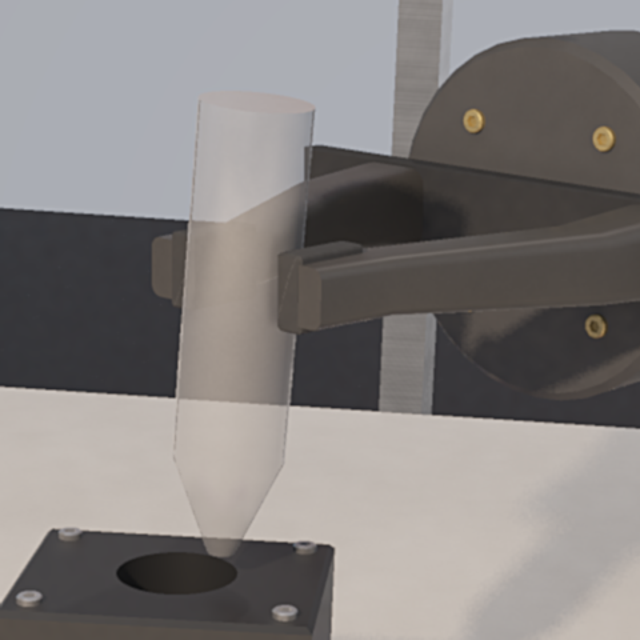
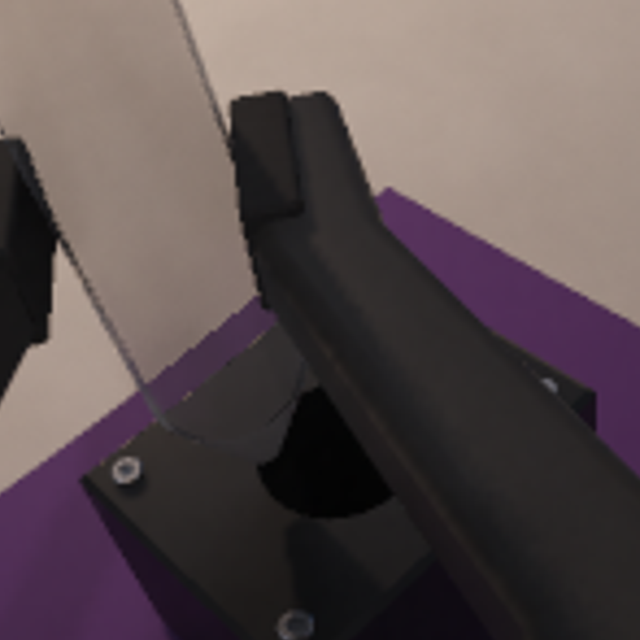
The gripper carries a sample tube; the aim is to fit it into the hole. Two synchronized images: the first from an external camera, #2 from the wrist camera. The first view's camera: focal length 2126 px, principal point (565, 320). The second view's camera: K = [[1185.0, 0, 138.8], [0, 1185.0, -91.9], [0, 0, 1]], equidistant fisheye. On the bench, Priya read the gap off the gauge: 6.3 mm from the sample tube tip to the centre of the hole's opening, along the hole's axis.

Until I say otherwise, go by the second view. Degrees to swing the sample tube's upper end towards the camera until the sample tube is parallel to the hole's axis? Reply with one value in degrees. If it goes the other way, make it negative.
0

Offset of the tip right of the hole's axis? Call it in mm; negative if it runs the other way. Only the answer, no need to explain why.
-9.6

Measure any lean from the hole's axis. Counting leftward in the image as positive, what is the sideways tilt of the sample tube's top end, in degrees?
3°

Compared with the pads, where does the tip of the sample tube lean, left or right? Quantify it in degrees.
right, 5 degrees
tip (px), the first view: (221, 551)
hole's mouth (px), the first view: (177, 572)
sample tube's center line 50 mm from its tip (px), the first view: (241, 290)
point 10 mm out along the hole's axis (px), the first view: (178, 522)
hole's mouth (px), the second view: (337, 448)
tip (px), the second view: (261, 447)
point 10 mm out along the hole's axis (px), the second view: (327, 407)
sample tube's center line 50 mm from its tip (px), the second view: (145, 193)
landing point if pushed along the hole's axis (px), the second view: (269, 471)
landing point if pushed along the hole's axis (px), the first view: (220, 583)
